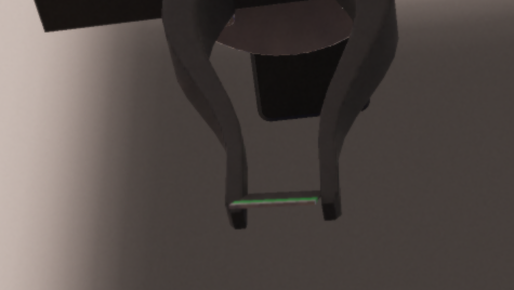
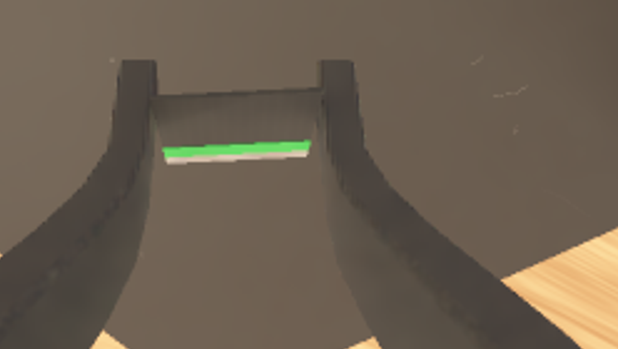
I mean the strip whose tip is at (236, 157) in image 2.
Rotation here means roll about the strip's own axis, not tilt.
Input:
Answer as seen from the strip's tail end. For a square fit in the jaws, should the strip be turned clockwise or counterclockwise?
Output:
clockwise
